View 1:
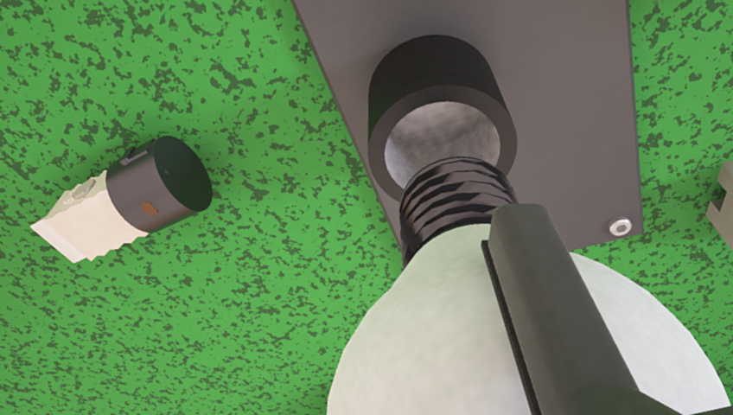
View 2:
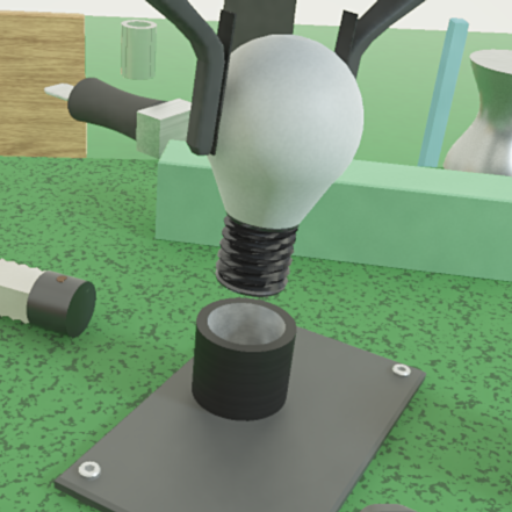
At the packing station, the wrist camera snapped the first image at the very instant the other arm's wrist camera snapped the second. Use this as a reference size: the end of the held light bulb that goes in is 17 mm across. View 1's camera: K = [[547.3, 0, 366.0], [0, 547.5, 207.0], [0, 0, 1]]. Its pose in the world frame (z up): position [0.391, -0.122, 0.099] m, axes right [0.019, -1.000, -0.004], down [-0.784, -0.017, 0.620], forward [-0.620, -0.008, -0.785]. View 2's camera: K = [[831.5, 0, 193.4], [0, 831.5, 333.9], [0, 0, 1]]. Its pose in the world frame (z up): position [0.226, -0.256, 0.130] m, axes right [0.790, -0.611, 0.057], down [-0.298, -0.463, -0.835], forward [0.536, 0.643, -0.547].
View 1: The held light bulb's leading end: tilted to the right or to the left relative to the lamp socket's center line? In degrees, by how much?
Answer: Left, 2 degrees
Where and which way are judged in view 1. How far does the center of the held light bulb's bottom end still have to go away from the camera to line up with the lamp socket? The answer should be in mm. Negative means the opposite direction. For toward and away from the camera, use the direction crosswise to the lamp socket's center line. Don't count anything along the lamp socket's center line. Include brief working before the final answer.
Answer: View 1: leading end at (455, 204), lamp socket at (442, 153)
View 2: leading end at (250, 281), lamp socket at (246, 323)
Let g be the gap along the axis, d the offset away from view 1's camera, and s the offset to the right in view 1
s ≈ 0.5 mm
In view 1 it looks 7.6 mm out along the axis: 0.55 g + 0.83 d = 7.6
In view 2 it looks 9.7 mm out along the axis: 0.85 g - 0.46 d - 0.27 s = 9.7
Solving: g = 12.2 mm, d = 1.1 mm
Final answer: -1.1
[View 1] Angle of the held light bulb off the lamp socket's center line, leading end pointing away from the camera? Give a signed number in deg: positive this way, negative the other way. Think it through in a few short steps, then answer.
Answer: Leading end at (455, 204)
30 mm back along its center line: (498, 368)
If it were straight, that would be at (491, 385)
The difference has a component of 14.5 px nearer to the camera
At about 5.8 px/mm, that's 14.5 / 5.8 = 2.5 mm
Its tail end leans asin(2.5 / 30) = 5° that way, so its leading end points further from the camera
Final answer: 5
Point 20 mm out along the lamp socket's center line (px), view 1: (457, 235)
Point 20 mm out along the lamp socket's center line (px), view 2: (254, 248)
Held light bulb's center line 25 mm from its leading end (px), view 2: (269, 177)
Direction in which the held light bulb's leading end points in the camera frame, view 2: [-0.13, 0.85, 0.50]
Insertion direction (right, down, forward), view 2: [-0.06, 0.83, 0.55]
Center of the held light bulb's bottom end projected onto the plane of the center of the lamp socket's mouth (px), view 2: (245, 325)
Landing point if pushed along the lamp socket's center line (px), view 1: (446, 158)
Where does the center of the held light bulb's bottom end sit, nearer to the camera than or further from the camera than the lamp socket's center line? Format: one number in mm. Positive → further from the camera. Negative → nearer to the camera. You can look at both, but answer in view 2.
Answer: -1.2
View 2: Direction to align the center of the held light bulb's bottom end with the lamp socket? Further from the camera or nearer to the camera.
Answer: Further
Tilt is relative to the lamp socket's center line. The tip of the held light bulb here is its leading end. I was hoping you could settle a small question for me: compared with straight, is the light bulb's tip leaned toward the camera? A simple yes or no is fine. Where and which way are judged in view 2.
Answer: Yes
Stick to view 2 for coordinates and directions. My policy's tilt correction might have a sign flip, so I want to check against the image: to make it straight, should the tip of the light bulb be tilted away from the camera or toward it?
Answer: The tip should be tilted away from the camera.
